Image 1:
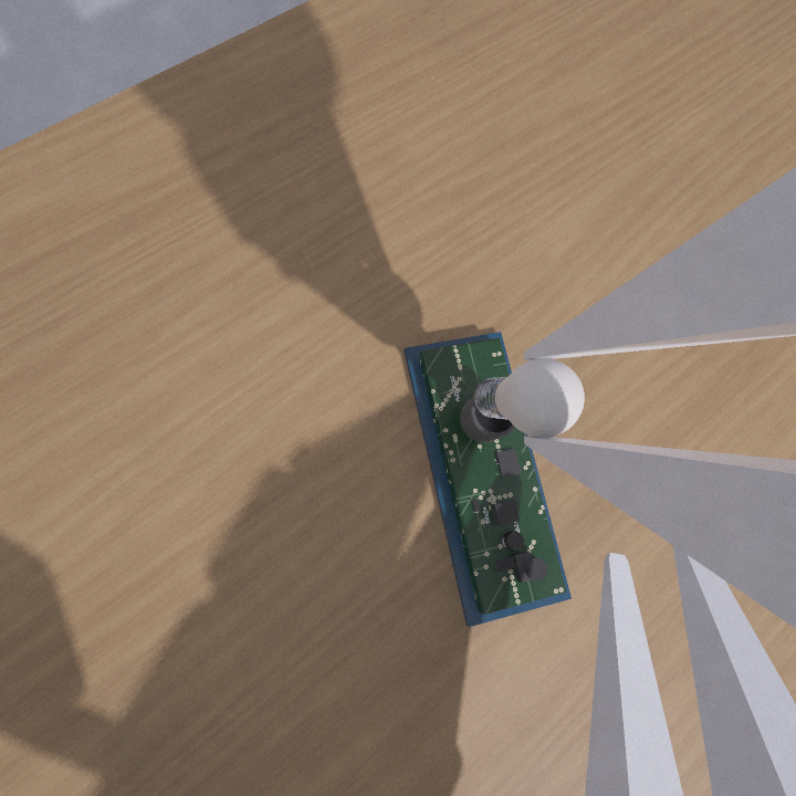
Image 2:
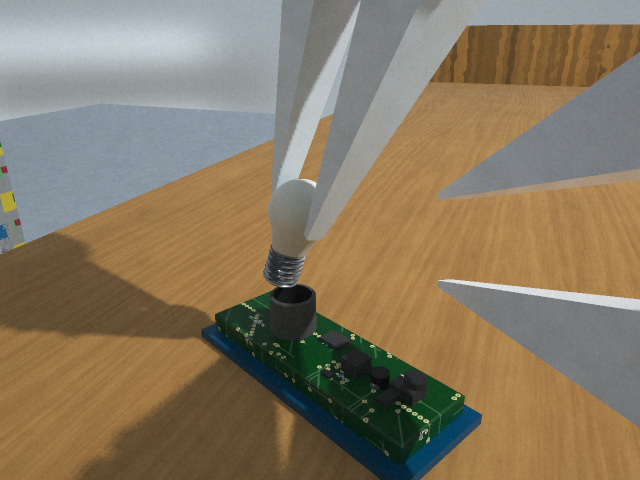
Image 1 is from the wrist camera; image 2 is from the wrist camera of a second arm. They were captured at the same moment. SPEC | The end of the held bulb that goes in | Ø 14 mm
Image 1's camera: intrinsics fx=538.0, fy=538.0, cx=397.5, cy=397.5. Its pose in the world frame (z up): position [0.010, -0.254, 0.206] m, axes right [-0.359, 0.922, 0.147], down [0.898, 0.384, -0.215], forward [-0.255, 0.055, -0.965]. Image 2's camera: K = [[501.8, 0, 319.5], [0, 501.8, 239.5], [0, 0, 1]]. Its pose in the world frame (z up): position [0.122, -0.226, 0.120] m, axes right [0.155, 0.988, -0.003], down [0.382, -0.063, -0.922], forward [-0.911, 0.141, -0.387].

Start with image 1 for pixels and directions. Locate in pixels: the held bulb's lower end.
x=491, y=397
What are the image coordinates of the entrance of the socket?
x=495, y=411
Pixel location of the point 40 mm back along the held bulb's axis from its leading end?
x=567, y=397
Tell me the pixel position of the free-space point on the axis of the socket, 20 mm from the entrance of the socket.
x=515, y=399
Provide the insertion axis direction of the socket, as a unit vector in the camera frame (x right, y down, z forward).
[-0.15, 0.22, 0.97]
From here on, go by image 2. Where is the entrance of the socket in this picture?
x=292, y=293
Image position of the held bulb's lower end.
x=280, y=278
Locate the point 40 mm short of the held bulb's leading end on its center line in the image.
x=309, y=183
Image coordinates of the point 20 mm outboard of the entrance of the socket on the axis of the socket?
x=291, y=245
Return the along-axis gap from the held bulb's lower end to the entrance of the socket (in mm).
6.0 mm
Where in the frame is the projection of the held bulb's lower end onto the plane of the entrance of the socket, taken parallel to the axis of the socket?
x=280, y=292
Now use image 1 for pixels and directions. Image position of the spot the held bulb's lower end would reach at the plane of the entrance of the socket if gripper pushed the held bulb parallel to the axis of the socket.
x=486, y=401
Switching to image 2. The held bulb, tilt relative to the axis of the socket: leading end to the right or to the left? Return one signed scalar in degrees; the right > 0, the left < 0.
-16
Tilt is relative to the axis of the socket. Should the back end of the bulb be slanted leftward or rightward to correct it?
It should be slanted leftward.
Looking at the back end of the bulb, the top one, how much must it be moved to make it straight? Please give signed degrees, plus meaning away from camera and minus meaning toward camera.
+5°
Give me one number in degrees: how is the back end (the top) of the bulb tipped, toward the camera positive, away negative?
+5°
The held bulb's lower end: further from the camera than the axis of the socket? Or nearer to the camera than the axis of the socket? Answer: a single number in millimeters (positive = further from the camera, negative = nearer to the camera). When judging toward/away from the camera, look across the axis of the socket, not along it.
1.8
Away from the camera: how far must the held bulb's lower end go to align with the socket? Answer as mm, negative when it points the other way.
-1.8
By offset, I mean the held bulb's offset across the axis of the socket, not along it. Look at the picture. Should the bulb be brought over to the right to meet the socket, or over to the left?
right
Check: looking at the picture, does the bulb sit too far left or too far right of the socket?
Too far left
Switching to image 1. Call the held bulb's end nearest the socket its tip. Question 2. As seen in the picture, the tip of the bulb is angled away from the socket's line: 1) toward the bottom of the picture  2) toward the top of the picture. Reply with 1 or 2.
2
